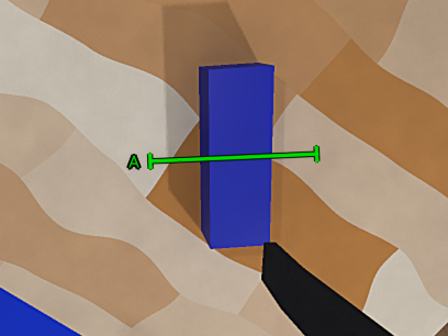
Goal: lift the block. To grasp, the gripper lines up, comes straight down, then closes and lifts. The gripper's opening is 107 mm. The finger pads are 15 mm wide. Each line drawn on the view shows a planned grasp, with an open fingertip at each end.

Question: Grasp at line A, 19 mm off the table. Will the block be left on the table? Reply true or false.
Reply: false
